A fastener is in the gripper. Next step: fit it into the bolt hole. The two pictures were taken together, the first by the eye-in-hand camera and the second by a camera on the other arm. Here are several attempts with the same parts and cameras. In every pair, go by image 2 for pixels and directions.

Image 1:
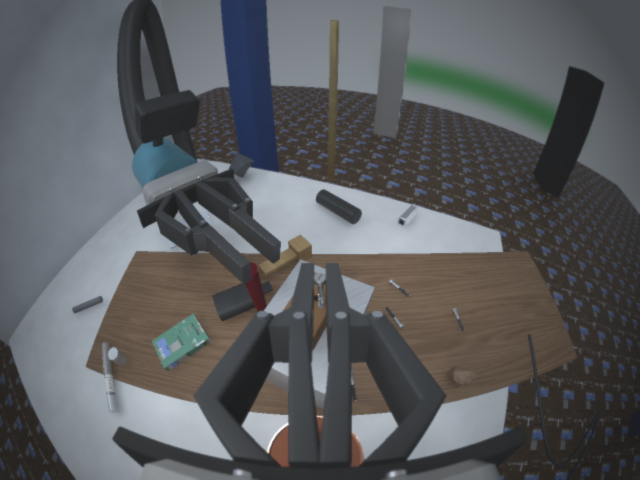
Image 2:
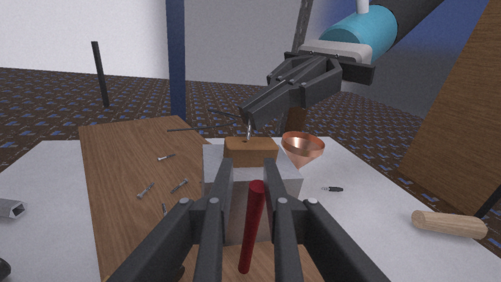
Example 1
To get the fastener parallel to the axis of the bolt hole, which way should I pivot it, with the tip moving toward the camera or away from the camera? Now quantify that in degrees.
Toward, 3 deg

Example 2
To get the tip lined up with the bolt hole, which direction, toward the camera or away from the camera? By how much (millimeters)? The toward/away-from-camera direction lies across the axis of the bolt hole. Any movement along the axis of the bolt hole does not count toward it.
Toward, 6 mm

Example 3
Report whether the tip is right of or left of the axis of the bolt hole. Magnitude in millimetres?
Right, 4 mm

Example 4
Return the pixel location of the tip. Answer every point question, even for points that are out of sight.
(248, 138)

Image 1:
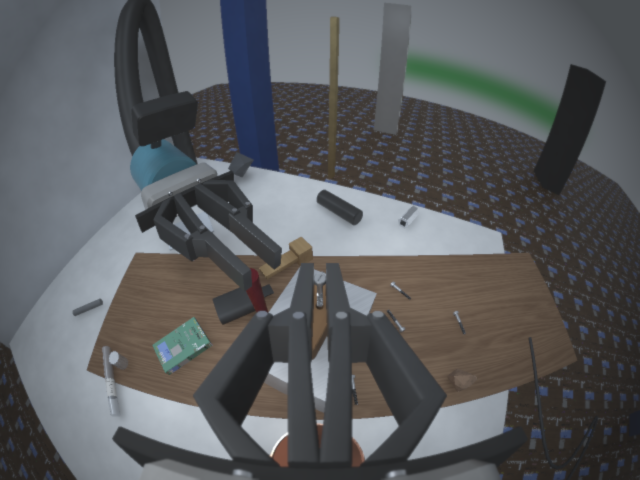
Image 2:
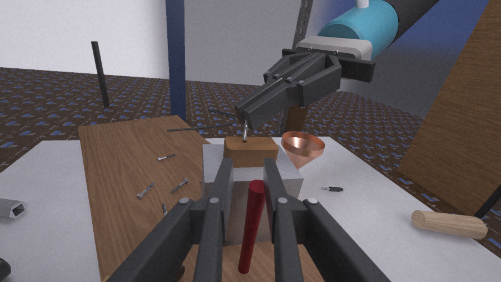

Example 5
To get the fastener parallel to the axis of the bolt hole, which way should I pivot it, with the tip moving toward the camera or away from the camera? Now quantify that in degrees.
0 deg

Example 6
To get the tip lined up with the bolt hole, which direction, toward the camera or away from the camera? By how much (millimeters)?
0 mm

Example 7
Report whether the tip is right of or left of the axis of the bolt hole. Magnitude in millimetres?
0 mm

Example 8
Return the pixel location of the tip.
(244, 139)

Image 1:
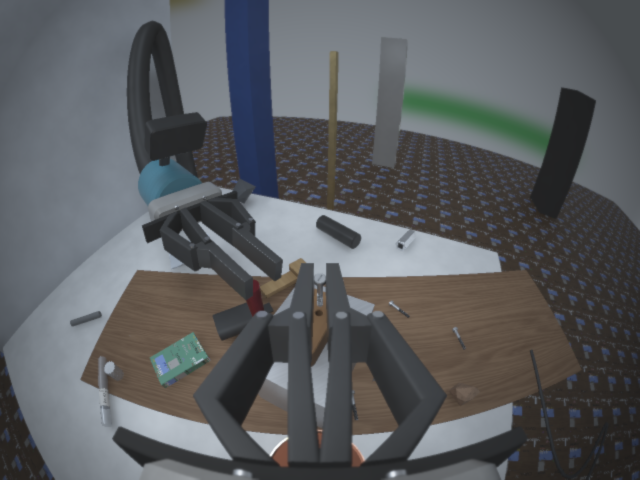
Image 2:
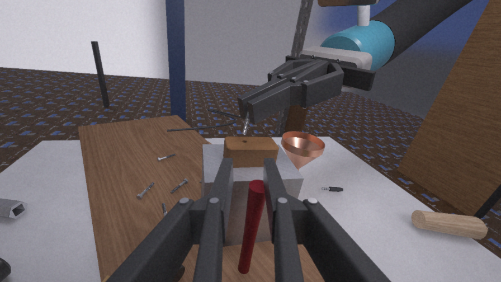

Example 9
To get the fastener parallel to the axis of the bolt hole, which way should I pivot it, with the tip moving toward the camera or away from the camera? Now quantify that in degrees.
Away, 5 deg

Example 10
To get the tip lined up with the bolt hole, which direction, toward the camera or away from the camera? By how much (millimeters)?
0 mm

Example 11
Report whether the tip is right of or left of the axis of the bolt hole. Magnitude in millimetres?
Left, 1 mm

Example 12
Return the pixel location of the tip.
(244, 134)

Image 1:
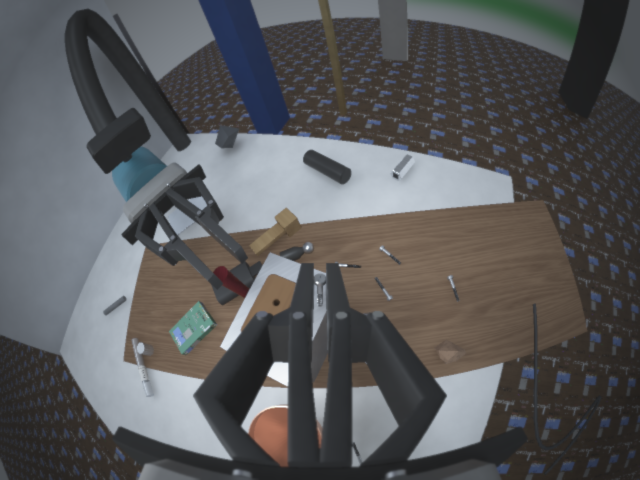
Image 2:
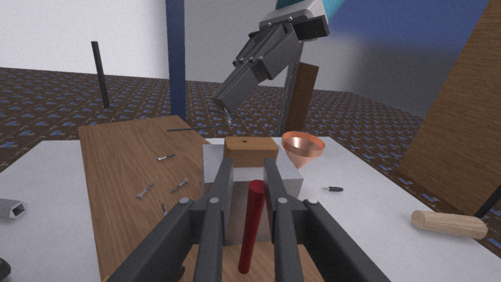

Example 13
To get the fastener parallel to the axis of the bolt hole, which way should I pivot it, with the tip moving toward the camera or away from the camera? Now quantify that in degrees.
Toward, 1 deg

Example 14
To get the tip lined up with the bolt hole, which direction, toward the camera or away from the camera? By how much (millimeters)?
Toward, 30 mm

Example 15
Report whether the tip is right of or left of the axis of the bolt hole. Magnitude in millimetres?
Left, 17 mm

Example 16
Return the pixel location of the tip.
(230, 124)

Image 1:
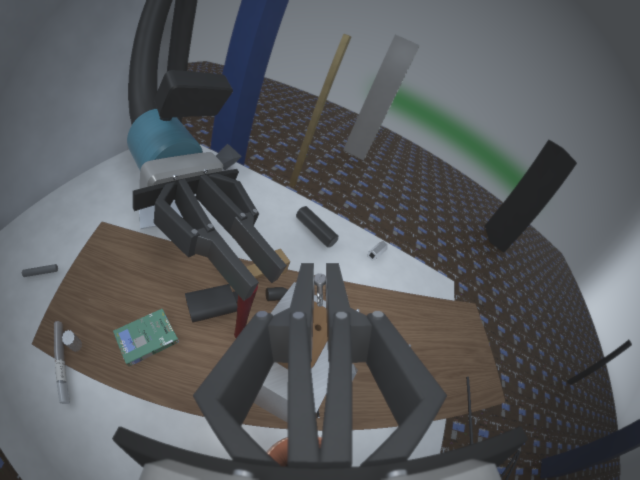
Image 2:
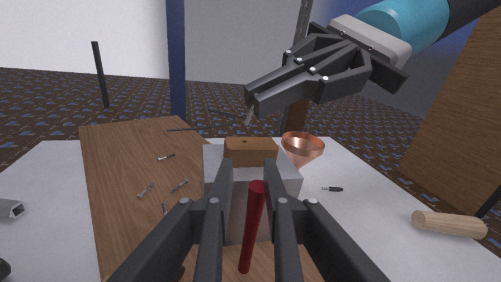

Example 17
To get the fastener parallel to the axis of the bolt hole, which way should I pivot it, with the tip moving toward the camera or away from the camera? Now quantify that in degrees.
Toward, 13 deg

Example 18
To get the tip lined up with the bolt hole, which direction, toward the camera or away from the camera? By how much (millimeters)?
Away, 9 mm

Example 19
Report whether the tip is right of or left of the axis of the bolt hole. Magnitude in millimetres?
0 mm

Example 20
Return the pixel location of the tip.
(246, 124)

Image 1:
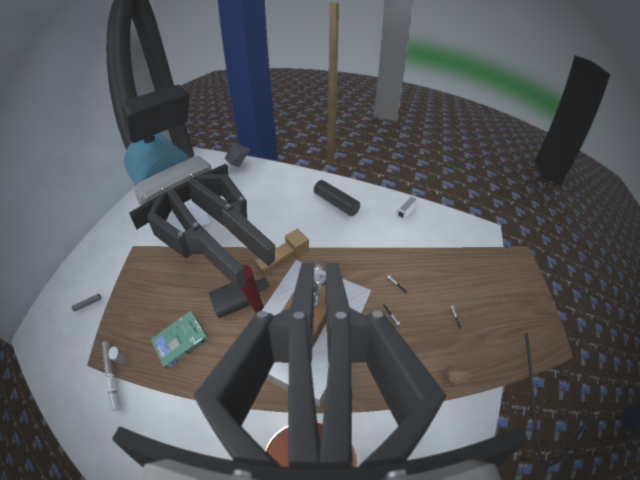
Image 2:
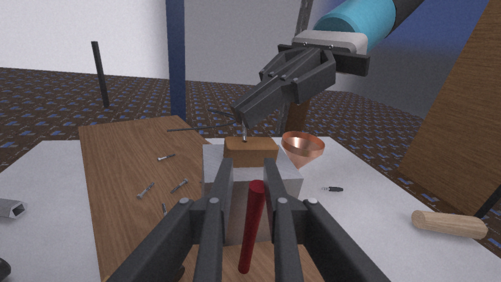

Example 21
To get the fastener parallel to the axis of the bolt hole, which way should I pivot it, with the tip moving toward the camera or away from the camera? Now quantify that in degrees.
Away, 3 deg

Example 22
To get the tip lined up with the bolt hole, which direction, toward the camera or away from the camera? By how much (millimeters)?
Toward, 1 mm

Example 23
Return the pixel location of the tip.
(244, 139)
